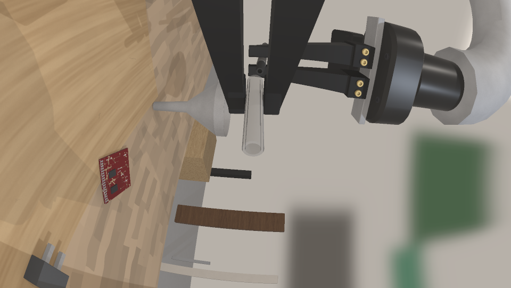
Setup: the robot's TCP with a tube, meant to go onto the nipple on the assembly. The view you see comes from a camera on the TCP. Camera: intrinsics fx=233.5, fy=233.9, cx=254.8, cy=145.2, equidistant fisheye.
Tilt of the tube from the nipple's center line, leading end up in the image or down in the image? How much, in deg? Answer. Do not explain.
14 deg up

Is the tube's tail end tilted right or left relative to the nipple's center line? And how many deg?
3 deg right

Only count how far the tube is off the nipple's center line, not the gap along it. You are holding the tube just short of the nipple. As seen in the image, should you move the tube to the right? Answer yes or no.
Yes
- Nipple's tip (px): [259, 71]
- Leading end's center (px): [254, 81]
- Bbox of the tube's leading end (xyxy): [247, 74, 262, 87]
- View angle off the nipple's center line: 14 deg
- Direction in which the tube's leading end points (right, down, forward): [0.01, -0.72, 0.70]

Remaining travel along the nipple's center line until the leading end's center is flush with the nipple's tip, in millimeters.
Unclear when looking along the axis: roughly 17 to 33 mm. A side view would settle it.
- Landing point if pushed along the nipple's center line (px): [257, 71]
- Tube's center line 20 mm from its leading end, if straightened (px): [251, 93]
